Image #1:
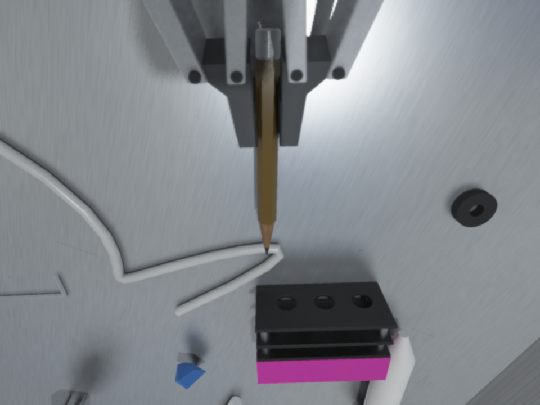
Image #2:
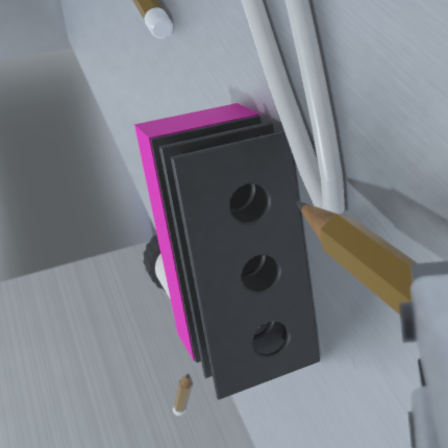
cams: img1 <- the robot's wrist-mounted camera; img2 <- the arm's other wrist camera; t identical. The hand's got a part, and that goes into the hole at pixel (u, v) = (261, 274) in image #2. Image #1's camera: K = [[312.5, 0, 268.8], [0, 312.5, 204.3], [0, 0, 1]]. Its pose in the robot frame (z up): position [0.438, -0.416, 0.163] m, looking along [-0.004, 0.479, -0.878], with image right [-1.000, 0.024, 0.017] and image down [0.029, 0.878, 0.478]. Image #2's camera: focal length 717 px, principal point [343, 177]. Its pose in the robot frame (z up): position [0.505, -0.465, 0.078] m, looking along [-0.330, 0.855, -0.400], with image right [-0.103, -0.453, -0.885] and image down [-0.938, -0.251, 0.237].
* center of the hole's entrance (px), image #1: [324, 301]
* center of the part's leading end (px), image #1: [266, 254]
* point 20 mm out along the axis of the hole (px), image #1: [326, 277]
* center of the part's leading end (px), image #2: [297, 202]
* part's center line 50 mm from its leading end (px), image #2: [398, 280]
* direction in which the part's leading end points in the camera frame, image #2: [-0.46, -0.28, 0.84]
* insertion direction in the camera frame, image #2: [-0.45, -0.25, 0.86]
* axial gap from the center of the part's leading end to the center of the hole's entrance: 38.0 mm
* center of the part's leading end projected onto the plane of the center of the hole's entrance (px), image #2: [248, 167]
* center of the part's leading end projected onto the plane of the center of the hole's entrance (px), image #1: [268, 301]

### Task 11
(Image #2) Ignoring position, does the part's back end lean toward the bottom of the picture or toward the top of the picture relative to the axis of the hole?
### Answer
down

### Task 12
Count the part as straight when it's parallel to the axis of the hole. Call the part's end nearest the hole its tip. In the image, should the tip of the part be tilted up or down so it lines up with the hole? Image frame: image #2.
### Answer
down

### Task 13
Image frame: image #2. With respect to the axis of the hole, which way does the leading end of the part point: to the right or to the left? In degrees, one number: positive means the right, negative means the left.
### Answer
-0.3

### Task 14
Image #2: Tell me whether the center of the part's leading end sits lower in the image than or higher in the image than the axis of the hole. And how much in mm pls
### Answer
higher, 35.9 mm

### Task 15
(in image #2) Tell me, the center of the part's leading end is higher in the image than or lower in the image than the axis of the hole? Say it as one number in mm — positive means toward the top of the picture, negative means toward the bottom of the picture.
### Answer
35.9
